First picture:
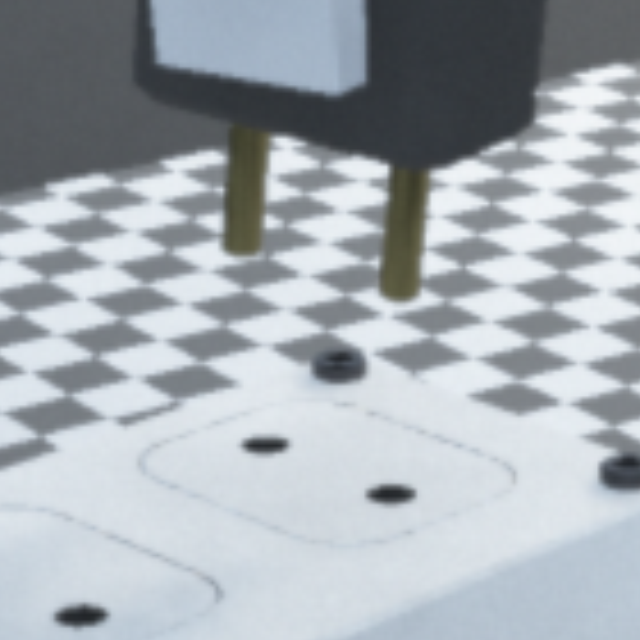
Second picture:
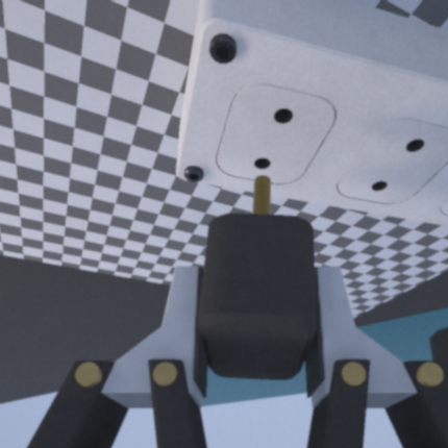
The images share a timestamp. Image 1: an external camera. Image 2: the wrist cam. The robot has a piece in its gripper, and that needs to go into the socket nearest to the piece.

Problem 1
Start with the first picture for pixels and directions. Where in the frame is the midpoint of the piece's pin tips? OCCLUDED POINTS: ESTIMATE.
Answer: [318, 275]
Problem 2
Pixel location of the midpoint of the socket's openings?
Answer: [327, 469]
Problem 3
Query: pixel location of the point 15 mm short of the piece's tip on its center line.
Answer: [330, 137]
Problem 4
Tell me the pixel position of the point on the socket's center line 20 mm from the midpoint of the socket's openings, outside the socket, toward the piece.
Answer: [325, 288]
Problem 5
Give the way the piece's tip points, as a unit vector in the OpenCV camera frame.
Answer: [-0.12, 0.93, 0.34]
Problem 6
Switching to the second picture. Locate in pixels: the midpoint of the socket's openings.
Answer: [272, 141]
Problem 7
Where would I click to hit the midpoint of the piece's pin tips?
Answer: [261, 204]
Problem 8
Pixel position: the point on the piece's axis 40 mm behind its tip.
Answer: [256, 338]
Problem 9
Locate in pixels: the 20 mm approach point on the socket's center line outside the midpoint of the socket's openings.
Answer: [273, 198]
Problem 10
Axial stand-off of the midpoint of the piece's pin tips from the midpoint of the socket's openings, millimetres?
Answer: 20 mm
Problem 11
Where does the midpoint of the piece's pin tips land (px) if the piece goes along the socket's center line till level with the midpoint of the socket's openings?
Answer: [260, 148]
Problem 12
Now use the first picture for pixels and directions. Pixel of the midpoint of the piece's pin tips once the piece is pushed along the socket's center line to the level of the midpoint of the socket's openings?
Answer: [321, 453]
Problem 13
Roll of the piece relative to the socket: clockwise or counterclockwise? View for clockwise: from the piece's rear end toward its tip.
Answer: Counterclockwise
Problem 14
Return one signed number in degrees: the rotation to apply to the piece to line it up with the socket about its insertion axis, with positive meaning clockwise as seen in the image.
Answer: 15
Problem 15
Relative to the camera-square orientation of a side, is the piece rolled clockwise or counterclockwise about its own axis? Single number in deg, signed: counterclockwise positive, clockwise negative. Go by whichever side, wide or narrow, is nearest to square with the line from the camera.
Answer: -30
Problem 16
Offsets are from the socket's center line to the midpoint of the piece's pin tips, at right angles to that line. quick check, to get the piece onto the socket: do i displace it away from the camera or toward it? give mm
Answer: toward the camera, 4 mm
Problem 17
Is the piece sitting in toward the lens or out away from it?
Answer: out
